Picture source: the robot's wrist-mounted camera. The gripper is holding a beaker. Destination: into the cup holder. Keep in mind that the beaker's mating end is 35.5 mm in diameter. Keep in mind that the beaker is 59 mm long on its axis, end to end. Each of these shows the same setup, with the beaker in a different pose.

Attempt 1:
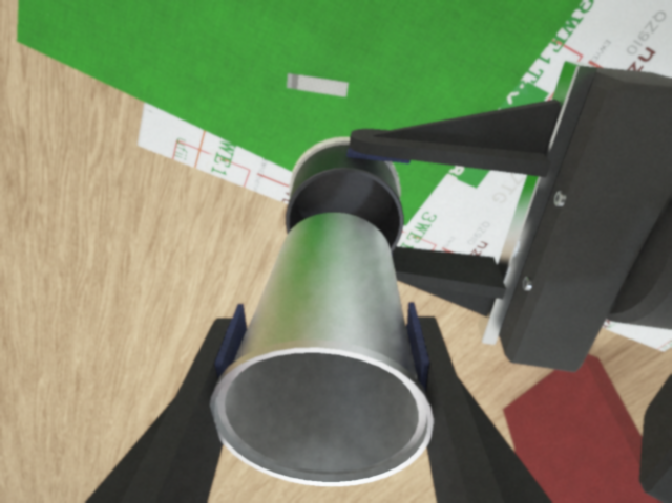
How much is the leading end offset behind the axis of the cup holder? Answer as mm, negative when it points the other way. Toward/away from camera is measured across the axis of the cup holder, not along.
4.1

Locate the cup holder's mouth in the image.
(344, 224)

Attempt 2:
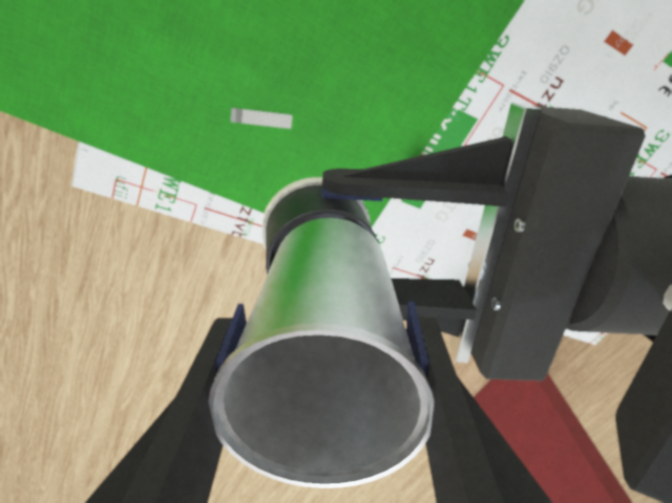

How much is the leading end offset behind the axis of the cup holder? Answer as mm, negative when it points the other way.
-5.7

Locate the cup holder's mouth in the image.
(324, 263)

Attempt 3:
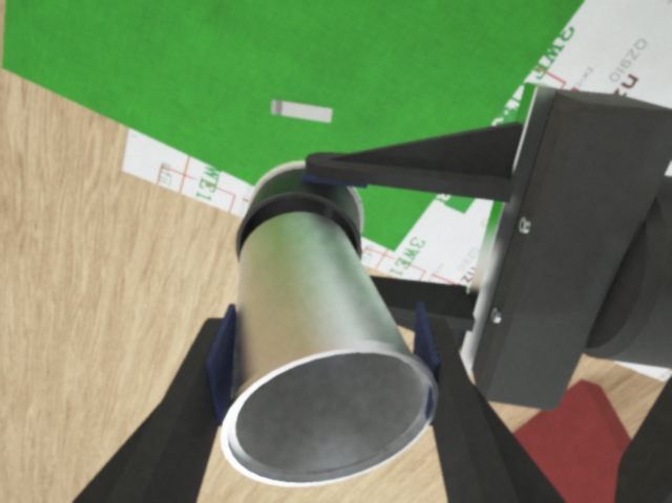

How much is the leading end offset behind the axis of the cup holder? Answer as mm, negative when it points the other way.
0.3

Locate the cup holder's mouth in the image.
(298, 252)

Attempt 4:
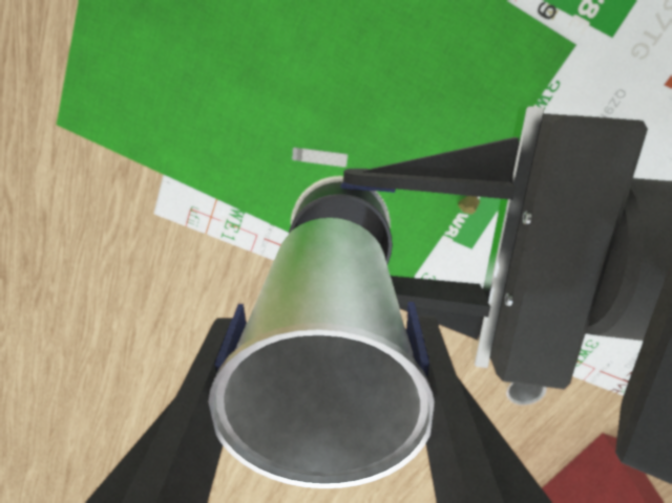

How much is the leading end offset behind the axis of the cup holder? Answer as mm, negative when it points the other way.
-3.4

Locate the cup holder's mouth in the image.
(339, 246)

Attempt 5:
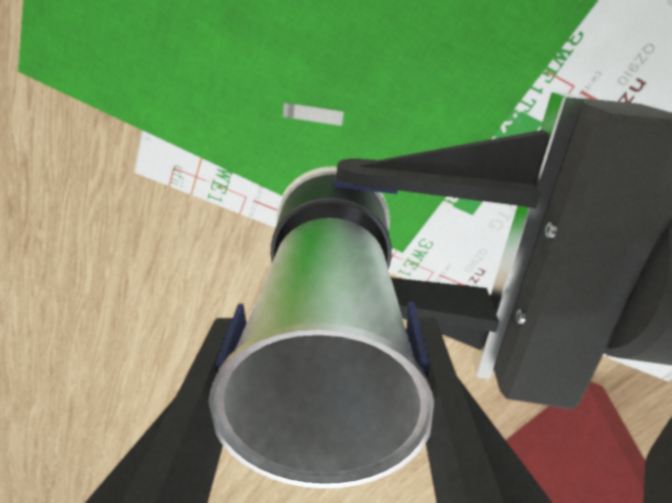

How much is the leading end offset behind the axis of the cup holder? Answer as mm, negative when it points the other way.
0.0

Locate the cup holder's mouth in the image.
(330, 255)
